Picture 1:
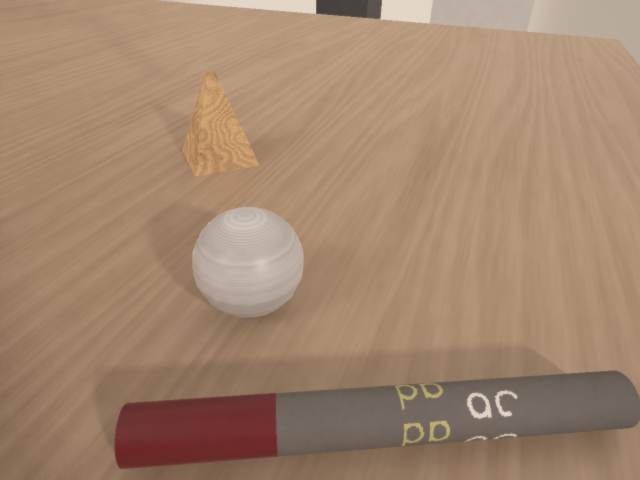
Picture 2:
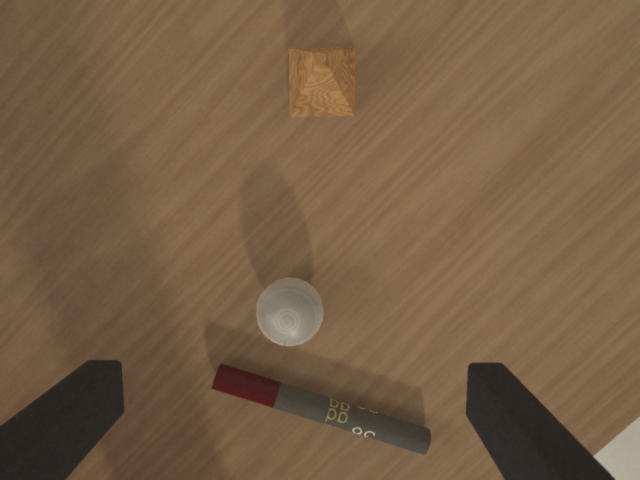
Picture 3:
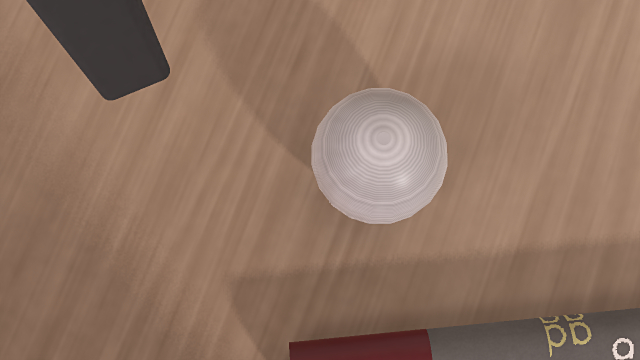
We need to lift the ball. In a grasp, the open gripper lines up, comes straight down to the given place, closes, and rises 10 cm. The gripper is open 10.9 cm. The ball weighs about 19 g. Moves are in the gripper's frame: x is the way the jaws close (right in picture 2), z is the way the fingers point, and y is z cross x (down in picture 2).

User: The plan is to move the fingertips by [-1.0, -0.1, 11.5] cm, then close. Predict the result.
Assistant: It's held firmly, and lifts cleanly.

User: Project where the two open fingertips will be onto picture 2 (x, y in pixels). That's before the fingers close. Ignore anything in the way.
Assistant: [197, 292] and [385, 293]

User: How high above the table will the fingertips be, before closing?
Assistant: 2.3 cm
